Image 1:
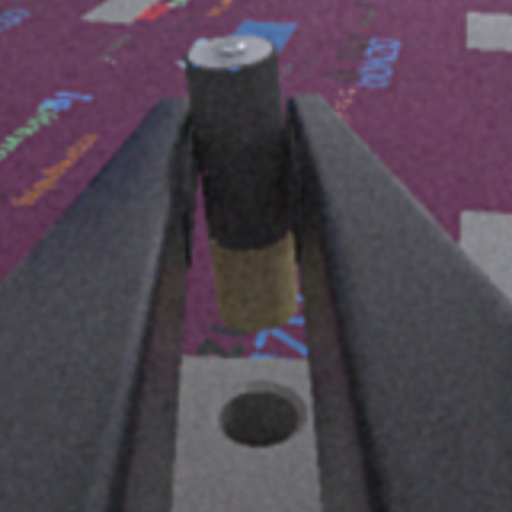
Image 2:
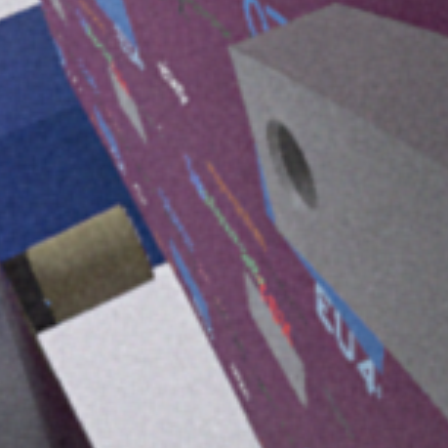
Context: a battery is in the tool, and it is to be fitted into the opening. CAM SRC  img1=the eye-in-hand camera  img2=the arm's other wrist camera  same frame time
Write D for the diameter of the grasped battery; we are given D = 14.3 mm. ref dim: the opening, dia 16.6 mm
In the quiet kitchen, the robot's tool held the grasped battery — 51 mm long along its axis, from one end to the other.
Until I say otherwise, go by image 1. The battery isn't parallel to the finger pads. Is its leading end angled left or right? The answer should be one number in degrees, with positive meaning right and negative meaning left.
5

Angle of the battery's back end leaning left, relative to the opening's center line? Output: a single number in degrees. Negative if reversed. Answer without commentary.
5

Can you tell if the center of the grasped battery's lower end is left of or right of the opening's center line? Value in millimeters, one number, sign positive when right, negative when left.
-0.1

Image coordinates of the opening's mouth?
[258, 413]

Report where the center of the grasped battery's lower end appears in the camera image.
[258, 308]

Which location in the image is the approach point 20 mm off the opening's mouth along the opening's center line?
[258, 343]

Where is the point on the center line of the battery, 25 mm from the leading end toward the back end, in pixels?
[245, 191]

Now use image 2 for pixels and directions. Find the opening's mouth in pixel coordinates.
[291, 170]

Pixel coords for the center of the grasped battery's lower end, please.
[139, 241]

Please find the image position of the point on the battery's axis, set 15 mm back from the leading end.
[60, 279]

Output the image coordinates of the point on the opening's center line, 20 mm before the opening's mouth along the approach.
[191, 213]

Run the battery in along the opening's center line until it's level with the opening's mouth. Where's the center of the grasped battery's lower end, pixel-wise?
[296, 174]

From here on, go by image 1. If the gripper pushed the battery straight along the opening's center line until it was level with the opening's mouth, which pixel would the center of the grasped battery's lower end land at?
[258, 420]

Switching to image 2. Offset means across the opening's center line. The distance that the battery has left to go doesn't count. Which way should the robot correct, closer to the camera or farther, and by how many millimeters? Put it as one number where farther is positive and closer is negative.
+1.8 mm

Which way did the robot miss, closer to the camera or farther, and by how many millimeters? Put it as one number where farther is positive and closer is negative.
-1.8 mm
